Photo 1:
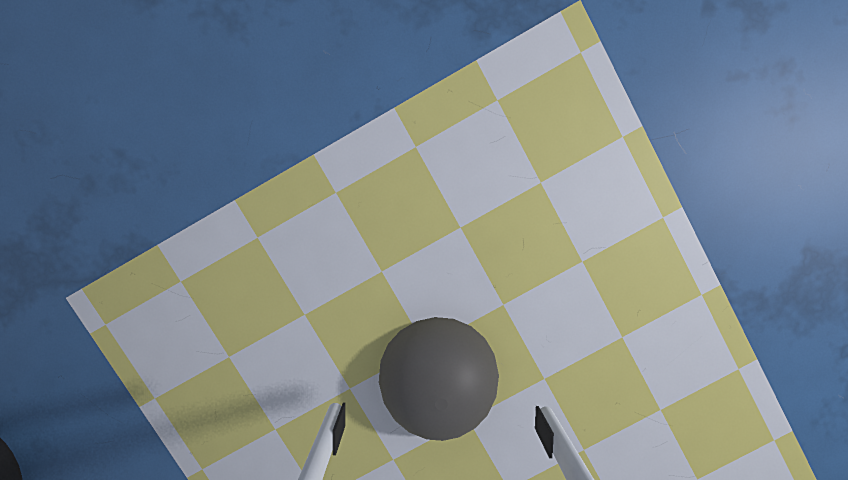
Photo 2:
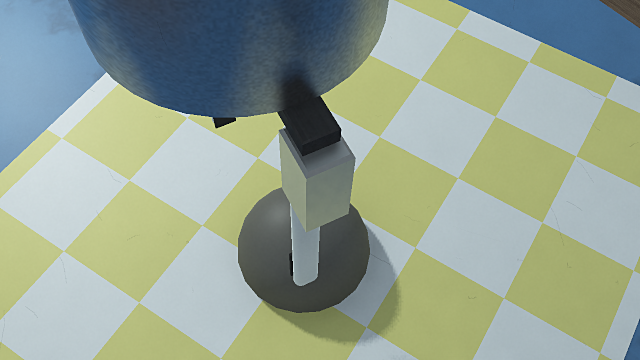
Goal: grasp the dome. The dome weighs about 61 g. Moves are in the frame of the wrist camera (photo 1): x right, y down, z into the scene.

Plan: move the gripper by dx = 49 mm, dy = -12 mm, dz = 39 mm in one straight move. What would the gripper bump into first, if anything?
Nothing

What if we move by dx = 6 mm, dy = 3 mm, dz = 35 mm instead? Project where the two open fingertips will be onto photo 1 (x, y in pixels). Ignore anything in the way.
(371, 391) and (529, 393)

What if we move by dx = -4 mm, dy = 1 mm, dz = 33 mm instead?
(349, 389) and (508, 391)
